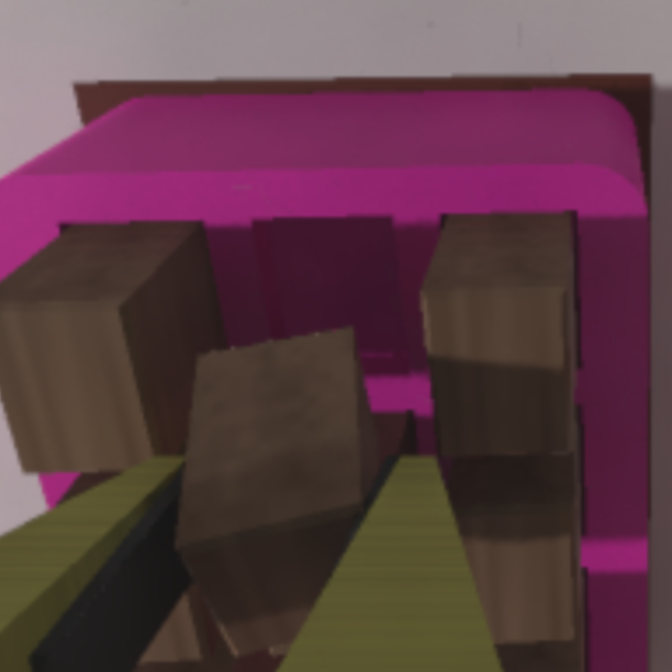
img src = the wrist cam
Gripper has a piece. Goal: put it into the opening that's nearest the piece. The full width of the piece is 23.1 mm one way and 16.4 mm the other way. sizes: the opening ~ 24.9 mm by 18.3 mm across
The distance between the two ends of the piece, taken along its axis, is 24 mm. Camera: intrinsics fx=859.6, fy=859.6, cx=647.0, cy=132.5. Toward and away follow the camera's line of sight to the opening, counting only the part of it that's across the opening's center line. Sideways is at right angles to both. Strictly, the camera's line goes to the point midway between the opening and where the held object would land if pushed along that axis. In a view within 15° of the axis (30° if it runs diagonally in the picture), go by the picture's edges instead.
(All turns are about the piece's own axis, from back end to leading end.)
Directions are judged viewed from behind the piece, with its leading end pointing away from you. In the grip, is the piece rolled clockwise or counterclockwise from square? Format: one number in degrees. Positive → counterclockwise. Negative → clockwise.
-4

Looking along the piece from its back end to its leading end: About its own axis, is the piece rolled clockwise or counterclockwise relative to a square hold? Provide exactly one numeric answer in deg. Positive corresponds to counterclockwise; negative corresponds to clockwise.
-4

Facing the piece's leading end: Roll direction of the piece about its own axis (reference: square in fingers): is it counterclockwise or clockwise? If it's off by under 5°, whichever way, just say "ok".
ok
